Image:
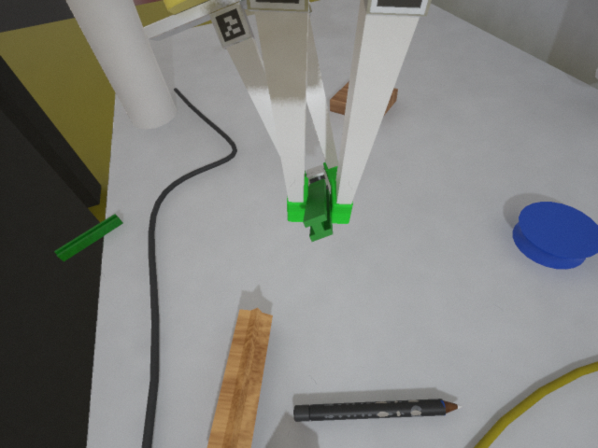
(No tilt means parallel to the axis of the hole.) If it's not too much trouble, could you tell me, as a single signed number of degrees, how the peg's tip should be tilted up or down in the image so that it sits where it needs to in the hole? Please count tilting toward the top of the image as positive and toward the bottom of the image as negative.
-4°
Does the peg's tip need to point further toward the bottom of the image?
Yes
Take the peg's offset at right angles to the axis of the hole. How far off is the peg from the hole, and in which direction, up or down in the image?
1.4 mm down
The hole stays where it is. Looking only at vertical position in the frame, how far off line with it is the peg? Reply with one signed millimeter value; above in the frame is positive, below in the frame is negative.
-1.4 mm
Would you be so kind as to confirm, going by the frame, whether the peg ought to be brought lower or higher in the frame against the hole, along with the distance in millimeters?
Higher, 1.4 mm
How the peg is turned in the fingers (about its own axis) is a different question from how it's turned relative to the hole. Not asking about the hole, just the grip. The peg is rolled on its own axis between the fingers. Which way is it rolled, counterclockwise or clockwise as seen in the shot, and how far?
Counterclockwise, 25°
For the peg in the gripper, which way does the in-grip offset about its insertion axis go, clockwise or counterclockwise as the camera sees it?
counterclockwise
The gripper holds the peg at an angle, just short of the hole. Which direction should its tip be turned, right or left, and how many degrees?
Left, 2 degrees
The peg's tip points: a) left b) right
b
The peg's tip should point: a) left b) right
a
